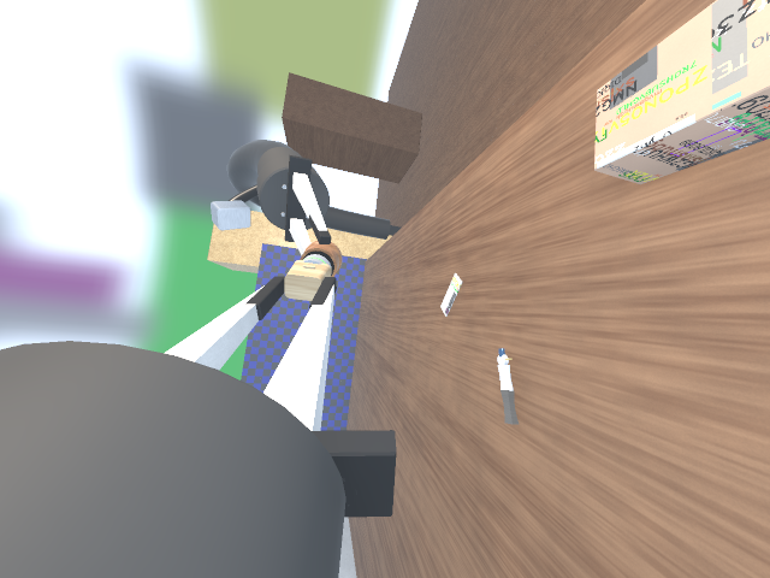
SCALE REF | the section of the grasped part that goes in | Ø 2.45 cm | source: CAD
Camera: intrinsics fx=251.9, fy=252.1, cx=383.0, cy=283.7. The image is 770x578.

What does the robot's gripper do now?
It's lined up and straight, so push it straight in.

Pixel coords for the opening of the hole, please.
(318, 266)

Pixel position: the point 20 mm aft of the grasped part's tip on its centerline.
(310, 277)

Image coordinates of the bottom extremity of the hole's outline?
(319, 280)

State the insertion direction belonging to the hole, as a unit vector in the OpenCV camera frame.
[-0.03, -0.37, 0.93]

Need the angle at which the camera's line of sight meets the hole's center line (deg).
22.0

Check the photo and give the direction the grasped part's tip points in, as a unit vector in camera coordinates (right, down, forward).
[-0.02, -0.38, 0.92]

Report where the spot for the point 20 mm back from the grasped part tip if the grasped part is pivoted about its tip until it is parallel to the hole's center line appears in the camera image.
(310, 277)

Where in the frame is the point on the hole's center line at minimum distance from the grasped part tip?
(316, 268)

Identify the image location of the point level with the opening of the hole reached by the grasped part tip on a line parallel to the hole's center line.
(318, 266)

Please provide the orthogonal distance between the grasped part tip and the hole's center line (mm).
0
